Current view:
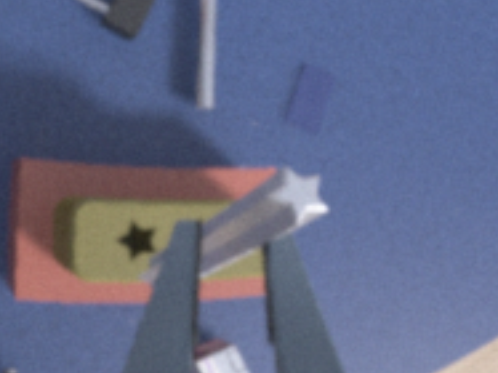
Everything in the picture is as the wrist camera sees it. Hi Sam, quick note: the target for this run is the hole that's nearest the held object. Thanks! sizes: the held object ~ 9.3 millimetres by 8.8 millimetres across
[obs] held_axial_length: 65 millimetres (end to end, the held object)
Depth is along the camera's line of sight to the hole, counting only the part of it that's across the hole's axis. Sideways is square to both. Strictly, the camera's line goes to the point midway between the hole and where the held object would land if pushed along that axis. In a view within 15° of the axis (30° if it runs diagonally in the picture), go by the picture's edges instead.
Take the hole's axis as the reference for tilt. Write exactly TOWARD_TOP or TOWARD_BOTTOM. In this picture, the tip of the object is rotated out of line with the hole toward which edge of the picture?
TOWARD_BOTTOM

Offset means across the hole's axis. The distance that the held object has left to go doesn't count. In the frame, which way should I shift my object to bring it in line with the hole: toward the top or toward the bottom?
top

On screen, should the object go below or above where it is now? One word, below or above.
above

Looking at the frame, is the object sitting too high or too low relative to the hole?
Too low
